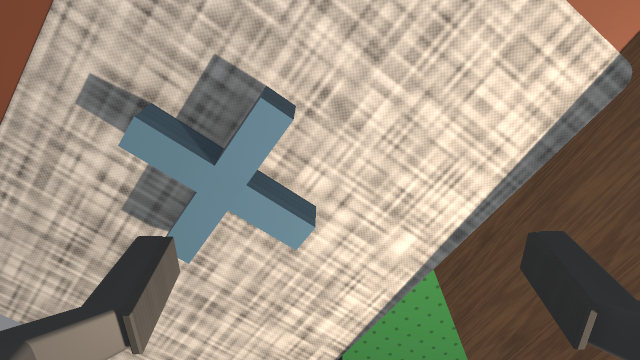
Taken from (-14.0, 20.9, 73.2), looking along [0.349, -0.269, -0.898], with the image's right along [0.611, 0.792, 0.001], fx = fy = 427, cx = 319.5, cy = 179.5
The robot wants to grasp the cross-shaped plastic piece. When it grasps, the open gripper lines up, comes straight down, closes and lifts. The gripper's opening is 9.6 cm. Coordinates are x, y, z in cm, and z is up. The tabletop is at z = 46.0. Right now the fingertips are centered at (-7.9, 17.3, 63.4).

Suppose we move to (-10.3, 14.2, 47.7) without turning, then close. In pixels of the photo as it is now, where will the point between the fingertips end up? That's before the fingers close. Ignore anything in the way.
(269, 100)

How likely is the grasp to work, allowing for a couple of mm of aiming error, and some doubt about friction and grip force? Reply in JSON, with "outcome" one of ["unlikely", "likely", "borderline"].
{"outcome": "unlikely"}

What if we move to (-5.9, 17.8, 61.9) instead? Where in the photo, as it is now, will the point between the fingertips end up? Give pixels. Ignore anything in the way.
(398, 257)

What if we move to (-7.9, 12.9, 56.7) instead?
(261, 211)

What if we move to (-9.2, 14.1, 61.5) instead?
(244, 243)

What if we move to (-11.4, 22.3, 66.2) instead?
(488, 58)

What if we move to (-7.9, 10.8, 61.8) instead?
(197, 318)

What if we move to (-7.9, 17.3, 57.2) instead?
(340, 161)

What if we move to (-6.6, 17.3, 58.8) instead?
(363, 204)
